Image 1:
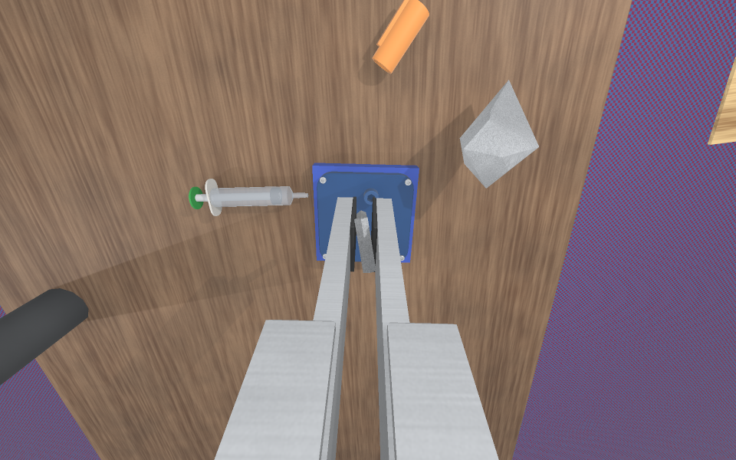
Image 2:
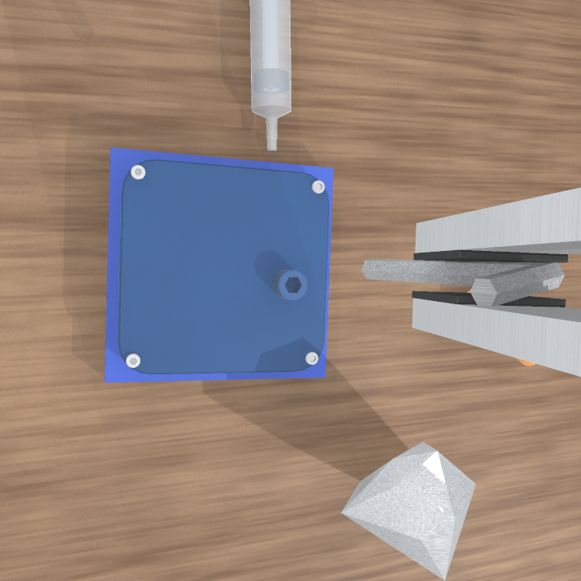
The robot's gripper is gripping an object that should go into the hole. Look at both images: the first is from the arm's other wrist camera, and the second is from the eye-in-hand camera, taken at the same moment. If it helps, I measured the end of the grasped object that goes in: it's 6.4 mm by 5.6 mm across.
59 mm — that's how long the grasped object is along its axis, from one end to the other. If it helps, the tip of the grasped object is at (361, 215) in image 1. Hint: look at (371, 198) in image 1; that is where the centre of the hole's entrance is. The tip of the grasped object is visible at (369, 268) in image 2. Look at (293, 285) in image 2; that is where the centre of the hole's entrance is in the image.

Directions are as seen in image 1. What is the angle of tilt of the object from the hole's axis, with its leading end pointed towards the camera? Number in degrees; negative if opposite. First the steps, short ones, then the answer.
If it were straight, the object would be seen about 21° from end-on
It's seen about 4° from end-on
Its rear end leans 21 - 4 = 17° nearer to the camera, so its leading end points further from the camera
=> -17
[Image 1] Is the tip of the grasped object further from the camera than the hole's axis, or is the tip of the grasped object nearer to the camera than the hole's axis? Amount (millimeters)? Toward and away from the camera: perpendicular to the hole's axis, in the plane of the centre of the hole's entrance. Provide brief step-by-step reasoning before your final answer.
Image 1: leading end at (361, 215), hole at (371, 198)
Image 2: leading end at (369, 268), hole at (293, 285)
Let g be the gap along the axis, d the offset away from image 1's camera, and s the offset to the right in image 1
s ≈ -6.7 mm
In image 1 it looks 10.1 mm out along the axis: 0.3 g + 0.95 d + 0.05 s = 10.1
In image 2 it looks 21.5 mm out along the axis: 0.31 g - 0.94 d + 0.13 s = 21.5
Solving: g = 53.9 mm, d = -6.0 mm
=> 6.0 mm nearer
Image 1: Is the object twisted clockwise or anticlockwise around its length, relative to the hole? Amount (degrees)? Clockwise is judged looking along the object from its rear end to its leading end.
11 degrees anticlockwise
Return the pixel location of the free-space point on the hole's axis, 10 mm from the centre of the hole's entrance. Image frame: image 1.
(371, 202)
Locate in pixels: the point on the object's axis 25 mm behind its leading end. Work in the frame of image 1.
(361, 219)
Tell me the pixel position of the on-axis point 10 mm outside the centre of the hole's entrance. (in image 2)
(301, 286)
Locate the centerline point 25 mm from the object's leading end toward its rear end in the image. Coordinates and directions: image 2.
(433, 271)
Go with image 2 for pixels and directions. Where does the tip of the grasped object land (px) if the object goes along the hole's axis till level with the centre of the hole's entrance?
(308, 267)
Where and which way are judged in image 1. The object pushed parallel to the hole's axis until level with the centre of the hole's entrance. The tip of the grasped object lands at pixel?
(362, 191)
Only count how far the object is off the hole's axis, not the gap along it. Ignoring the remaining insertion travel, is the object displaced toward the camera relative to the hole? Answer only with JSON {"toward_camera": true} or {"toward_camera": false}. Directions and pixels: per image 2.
{"toward_camera": false}
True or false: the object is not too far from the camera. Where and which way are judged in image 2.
False
